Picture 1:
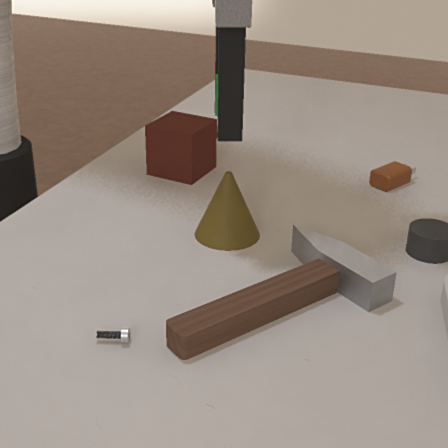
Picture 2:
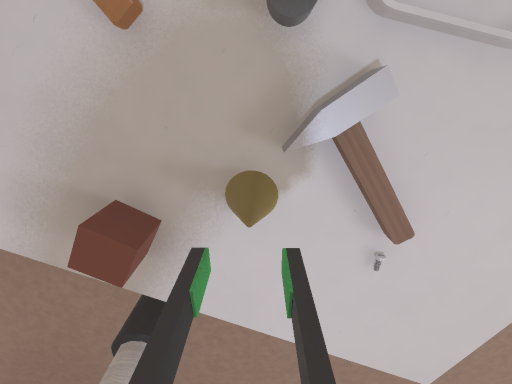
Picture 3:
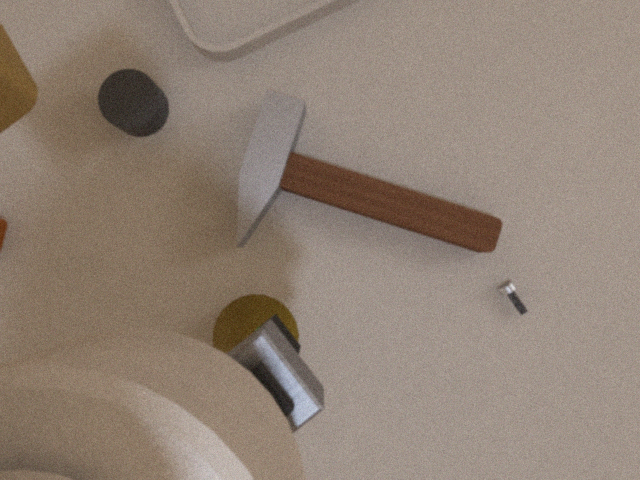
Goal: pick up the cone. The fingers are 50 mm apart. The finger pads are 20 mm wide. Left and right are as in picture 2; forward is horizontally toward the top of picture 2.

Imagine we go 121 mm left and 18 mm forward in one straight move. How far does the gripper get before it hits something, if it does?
All the way
